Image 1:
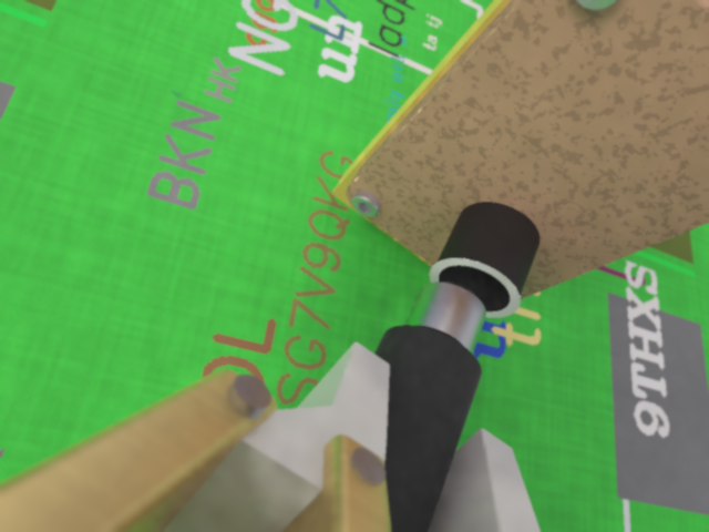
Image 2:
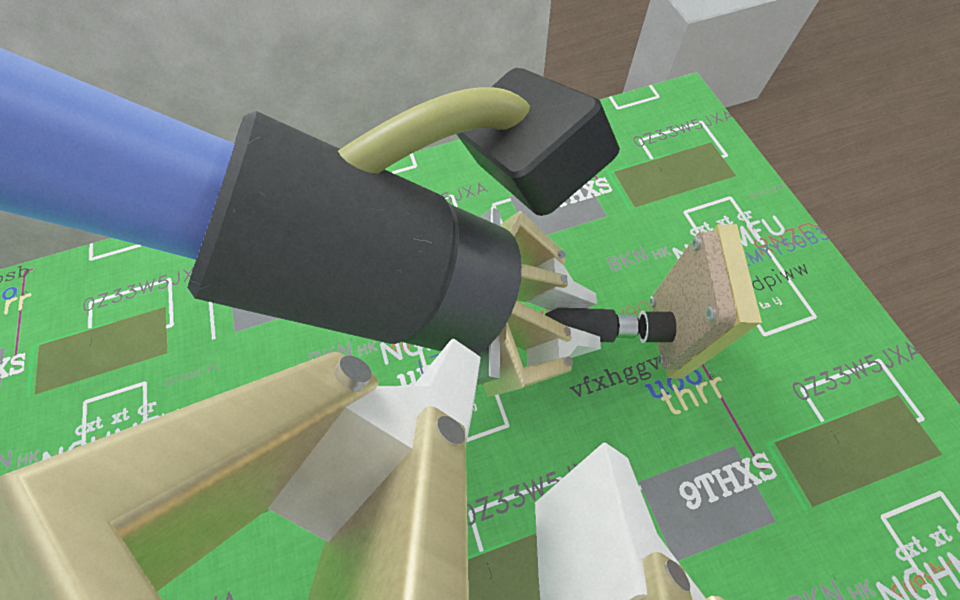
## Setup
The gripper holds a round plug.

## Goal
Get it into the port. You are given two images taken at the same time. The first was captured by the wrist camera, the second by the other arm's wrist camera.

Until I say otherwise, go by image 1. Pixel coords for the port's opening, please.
[473, 289]

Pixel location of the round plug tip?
[455, 297]

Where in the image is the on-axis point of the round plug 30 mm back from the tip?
[398, 436]

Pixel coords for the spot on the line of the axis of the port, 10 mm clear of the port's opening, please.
[455, 332]

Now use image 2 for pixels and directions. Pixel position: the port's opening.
[642, 326]

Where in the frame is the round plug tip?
[637, 326]

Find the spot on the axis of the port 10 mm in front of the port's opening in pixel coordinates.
[624, 326]

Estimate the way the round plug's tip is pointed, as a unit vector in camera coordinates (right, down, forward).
[1.00, 0.03, 0.01]

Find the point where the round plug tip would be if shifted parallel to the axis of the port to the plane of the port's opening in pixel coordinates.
[640, 326]

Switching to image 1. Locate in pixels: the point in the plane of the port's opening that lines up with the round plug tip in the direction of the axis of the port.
[458, 289]

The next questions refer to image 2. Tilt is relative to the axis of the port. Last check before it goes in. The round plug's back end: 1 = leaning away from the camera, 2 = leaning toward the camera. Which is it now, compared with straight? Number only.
2

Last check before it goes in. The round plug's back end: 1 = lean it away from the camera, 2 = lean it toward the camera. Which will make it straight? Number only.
1

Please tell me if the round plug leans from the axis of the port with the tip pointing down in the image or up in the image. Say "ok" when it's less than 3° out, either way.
ok

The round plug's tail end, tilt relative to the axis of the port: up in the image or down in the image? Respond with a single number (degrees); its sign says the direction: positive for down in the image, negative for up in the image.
-1

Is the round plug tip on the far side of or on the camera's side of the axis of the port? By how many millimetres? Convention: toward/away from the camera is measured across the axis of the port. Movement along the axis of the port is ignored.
Far side, 4 mm
